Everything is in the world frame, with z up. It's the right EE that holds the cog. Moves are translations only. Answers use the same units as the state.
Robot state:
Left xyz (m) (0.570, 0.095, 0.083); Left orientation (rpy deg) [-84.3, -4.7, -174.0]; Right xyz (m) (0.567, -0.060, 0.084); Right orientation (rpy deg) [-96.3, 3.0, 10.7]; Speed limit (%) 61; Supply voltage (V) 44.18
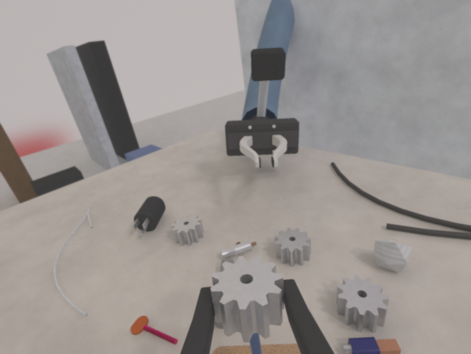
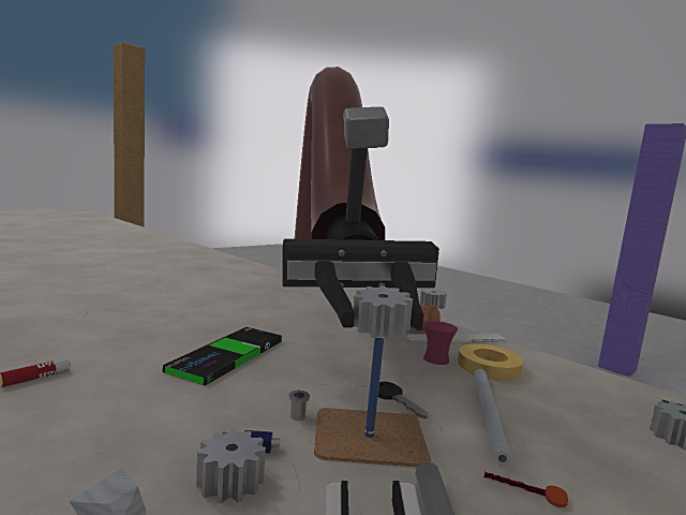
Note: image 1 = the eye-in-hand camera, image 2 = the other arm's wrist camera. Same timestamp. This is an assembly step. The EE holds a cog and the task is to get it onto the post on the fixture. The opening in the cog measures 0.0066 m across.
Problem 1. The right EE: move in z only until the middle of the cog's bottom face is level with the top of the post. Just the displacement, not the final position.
(0.000, 0.000, -0.010)
